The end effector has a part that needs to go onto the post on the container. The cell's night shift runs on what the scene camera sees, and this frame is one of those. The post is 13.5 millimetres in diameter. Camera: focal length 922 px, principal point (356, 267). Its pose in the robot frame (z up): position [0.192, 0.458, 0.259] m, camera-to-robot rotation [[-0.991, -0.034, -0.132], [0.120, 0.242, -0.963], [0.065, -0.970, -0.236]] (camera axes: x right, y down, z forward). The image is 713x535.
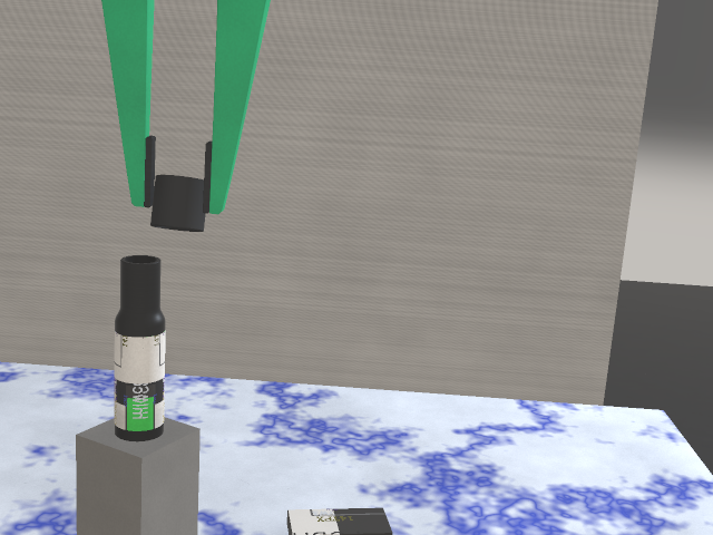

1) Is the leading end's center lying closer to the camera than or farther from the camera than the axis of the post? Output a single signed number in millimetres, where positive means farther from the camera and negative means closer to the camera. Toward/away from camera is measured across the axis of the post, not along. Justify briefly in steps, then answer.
Leading end at (177, 228), post at (140, 259)
Gap along the axis ≈ 10.0 mm
Pushed straight on, it lands at (176, 256)
Its miss has a component of 3.2 px farther from the camera
Scale that way ≈ 0.68 px/mm
Offset = 3.2 / 0.68 = 4.7 mm
Final answer: 4.7

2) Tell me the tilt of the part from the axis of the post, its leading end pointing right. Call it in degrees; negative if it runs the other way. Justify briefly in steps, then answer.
Leading end at (177, 228)
10 mm back along its center line: (180, 200)
If it were straight, that would be at (177, 200)
The difference has a component of 2.7 px right
At about 2.93 px/mm, that's 2.7 / 2.93 = 0.9 mm
Its top leans asin(0.9 / 10) = 5° that way, so its leading end points left
Final answer: -5

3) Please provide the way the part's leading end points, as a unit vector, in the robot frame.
[0.07, 0.26, -0.96]

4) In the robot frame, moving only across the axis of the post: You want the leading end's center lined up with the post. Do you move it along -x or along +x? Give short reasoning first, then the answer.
Move right ≈ -12.1 mm, along [-1.00, -0.08, 0.00]
Move farther from the camera ≈ -4.8 mm, along [0.08, -1.00, 0.00]
x: -12.1 × -1.0 + -4.8 × 0.08 = 11.7 mm
Final answer: +x

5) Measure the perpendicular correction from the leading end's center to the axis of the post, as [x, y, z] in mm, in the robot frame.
[11.7, 5.8, 0.0]

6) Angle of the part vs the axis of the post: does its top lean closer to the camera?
no

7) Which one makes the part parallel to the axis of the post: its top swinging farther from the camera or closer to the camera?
closer
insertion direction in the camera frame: [-0.06, 0.97, 0.24]
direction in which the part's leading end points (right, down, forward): [-0.10, 0.99, -0.04]
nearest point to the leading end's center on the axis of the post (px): (141, 230)
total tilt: 16 degrees
